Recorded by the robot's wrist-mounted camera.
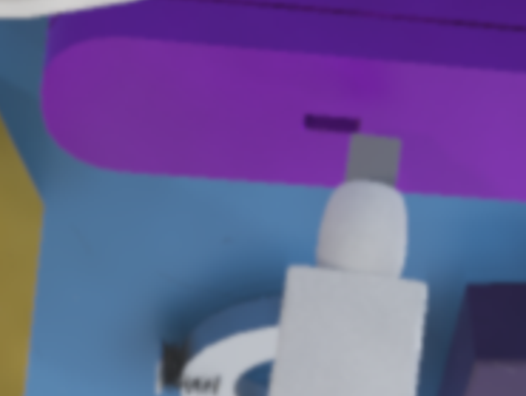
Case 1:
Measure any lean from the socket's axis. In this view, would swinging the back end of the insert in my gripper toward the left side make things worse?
Yes
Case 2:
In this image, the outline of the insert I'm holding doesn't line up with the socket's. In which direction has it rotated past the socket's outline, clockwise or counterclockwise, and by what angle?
Counterclockwise, 7°.
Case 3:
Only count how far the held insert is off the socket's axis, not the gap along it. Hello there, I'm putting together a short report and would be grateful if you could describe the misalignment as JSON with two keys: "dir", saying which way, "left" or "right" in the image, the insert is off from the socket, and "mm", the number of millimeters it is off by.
{"dir": "right", "mm": 4.8}
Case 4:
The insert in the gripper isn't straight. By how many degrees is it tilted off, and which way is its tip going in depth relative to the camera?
12°, tip toward the camera
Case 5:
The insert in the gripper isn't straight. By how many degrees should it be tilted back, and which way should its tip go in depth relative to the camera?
12°, tip away from the camera
